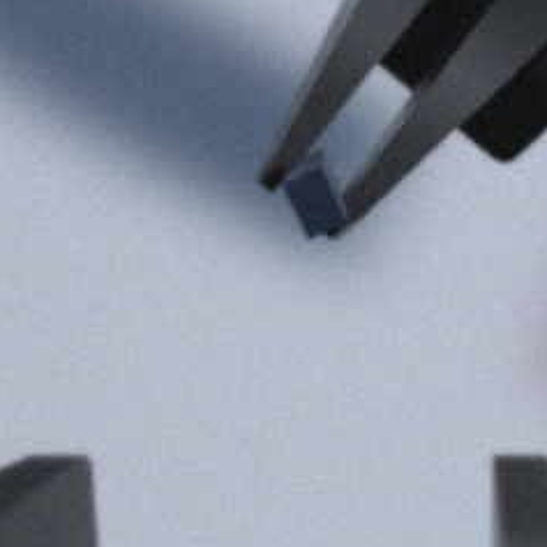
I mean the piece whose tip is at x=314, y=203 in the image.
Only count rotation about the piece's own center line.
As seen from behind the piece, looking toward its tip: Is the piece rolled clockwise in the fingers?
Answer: No

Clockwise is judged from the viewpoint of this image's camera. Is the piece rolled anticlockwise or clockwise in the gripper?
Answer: Clockwise

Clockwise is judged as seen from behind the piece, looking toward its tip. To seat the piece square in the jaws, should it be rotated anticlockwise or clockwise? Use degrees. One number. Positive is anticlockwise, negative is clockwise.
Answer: -26

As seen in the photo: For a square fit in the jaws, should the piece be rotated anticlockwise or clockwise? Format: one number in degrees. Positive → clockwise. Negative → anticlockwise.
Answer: -26
